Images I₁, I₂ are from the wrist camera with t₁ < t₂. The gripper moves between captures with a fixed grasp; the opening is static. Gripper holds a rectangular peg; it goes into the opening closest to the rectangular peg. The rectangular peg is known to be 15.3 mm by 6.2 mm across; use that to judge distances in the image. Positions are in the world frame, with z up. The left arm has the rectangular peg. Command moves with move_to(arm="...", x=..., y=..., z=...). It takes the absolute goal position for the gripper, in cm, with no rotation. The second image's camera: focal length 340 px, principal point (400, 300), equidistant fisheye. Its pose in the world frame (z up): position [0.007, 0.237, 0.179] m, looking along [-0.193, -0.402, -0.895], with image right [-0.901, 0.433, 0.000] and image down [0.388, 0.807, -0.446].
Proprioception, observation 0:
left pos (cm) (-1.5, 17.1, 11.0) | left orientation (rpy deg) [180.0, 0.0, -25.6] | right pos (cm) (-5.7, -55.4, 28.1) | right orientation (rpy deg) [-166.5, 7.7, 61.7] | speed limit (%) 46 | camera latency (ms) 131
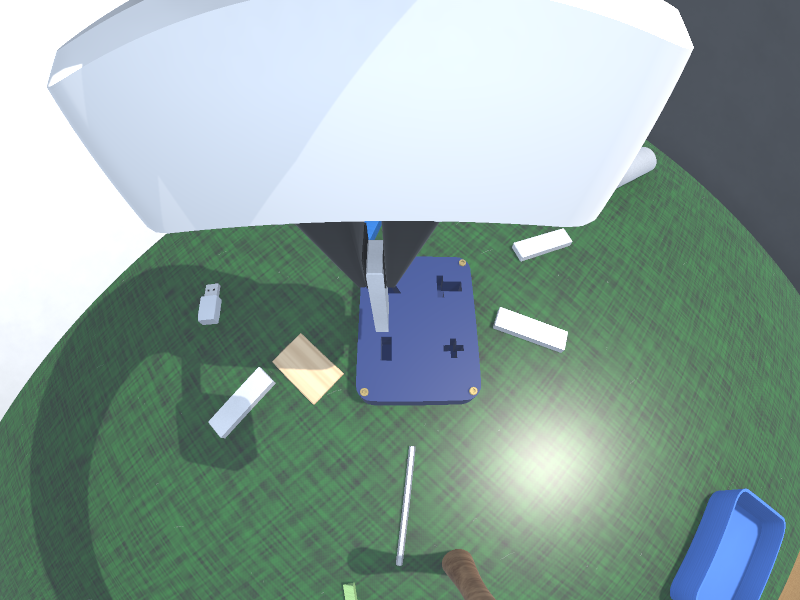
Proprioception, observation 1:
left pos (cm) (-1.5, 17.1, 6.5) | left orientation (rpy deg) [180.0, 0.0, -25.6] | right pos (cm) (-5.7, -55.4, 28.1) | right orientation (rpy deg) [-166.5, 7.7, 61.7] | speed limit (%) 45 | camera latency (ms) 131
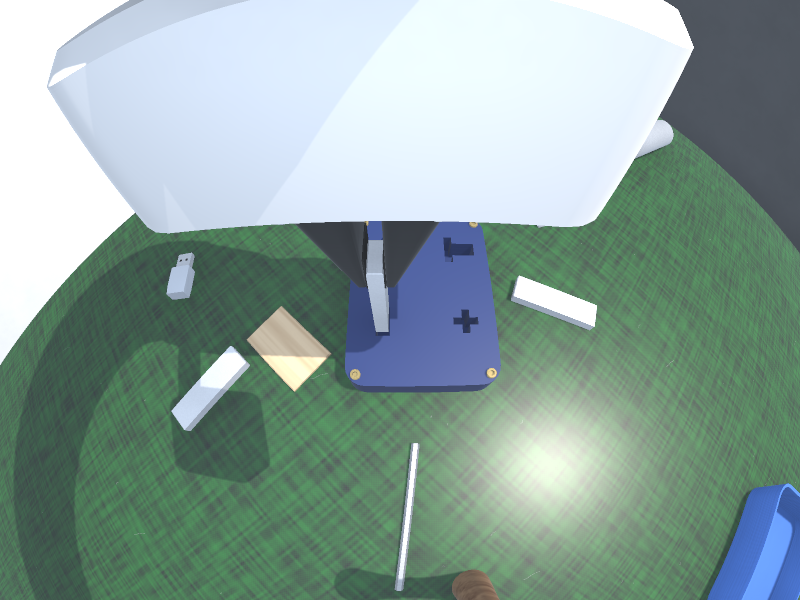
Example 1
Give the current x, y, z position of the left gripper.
(-1.5, 17.1, 6.5)
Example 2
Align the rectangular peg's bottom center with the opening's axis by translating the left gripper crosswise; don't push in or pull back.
move_to(arm="left", x=-1.5, y=17.1, z=6.5)
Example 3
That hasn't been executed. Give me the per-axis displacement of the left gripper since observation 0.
(0.0, 0.0, -4.5)
